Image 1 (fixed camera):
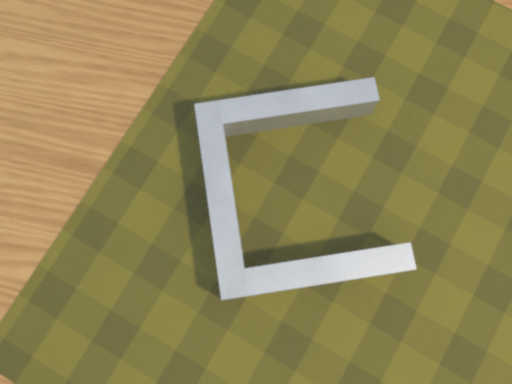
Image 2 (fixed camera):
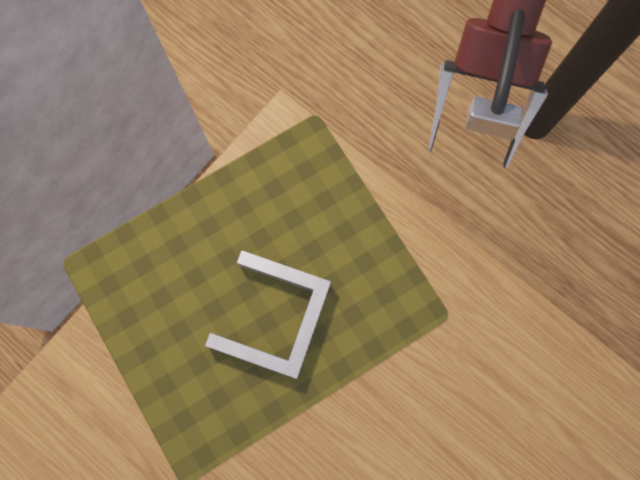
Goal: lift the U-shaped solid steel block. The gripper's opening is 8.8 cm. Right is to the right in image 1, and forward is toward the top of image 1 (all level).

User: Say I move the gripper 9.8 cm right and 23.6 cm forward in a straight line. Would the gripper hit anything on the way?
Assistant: No
